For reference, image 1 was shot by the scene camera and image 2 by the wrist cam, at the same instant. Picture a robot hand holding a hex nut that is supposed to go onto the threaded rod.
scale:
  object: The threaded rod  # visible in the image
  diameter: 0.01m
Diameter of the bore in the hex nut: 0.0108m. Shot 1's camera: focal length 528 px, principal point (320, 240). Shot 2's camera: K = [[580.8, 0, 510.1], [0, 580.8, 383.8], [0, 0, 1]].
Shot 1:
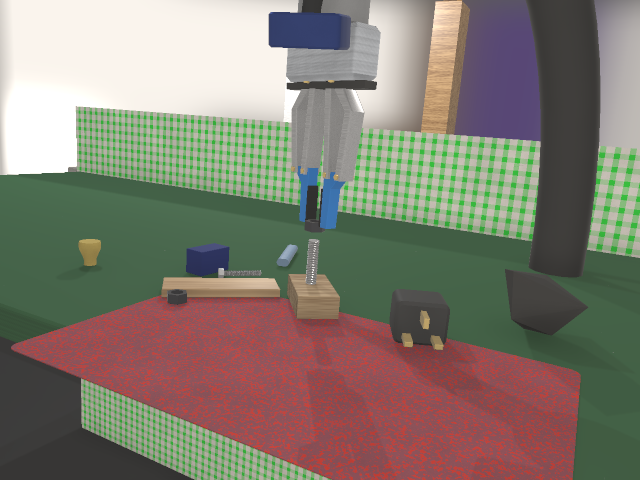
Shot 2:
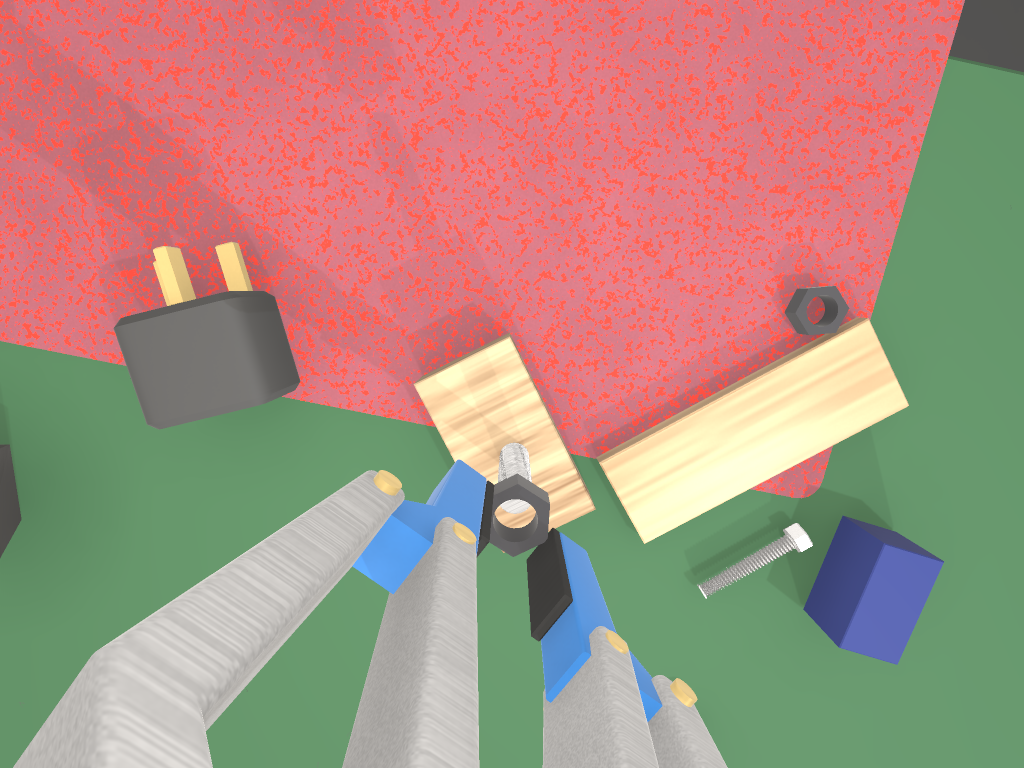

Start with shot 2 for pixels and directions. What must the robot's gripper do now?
It's lined up and straight, so slide it straight on.
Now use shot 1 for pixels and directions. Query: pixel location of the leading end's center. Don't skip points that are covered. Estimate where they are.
(314, 230)
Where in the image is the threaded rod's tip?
(314, 240)
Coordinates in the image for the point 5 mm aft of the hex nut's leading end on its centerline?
(315, 225)
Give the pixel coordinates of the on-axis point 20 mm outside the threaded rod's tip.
(315, 217)
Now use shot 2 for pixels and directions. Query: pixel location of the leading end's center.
(515, 508)
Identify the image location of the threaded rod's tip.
(515, 497)
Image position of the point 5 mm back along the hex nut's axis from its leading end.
(515, 515)
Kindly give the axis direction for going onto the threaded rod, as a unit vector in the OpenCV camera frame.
[0.00, -0.15, 0.99]
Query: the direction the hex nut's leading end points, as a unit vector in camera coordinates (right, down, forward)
[0.00, -0.15, 0.99]
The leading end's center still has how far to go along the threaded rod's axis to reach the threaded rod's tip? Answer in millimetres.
8 mm
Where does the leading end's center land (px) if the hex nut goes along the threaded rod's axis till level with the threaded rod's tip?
(514, 496)
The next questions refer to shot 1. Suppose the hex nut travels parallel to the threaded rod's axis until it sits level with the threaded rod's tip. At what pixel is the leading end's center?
(314, 240)
